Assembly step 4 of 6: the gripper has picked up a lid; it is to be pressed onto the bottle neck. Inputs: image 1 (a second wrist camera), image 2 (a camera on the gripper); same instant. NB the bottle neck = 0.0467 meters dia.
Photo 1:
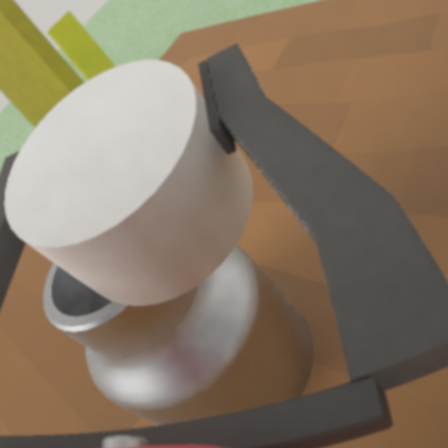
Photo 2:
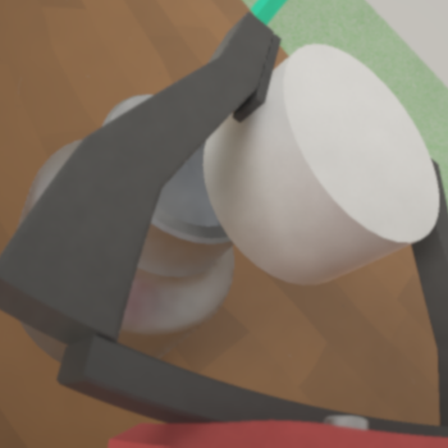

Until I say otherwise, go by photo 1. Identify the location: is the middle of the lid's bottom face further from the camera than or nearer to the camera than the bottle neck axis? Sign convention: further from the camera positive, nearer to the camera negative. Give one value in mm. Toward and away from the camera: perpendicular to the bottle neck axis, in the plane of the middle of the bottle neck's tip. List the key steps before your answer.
Photo 1: leading end at [159, 213], bottle neck at [98, 261]
Photo 2: leading end at [286, 191], bottle neck at [187, 160]
Let g be the gap along the axis, d the offset away from photo 1's camera, and s the offset downward in photo 1
s ≈ -21.3 mm
In photo 1 it looks -3.9 mm out along the axis: 0.84 g + 0.54 d + 0.05 s = -3.9
In photo 2 it looks 25.6 mm across the axis (right is positive): -0.79 d - 0.61 s = 25.6
Solving: g = 6.9 mm, d = -16.0 mm
Answer: -16.0

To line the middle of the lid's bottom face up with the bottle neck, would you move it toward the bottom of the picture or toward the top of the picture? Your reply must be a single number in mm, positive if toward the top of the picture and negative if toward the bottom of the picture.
-21.3

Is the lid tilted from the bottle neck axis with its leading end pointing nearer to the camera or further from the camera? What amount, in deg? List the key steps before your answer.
If it were straight, the lid would be seen about 56° from end-on
It's seen about 46° from end-on
Its rear end leans 56 - 46 = 10° nearer to the camera, so its leading end points further from the camera
Answer: Further, 10°

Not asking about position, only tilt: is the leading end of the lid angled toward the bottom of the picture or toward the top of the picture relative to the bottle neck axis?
Up
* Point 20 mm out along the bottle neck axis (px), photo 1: [52, 220]
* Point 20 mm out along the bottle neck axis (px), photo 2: [227, 109]
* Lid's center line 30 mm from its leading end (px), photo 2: [369, 137]
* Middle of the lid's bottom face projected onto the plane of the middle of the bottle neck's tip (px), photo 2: [272, 205]
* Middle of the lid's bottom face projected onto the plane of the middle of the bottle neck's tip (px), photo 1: [174, 228]
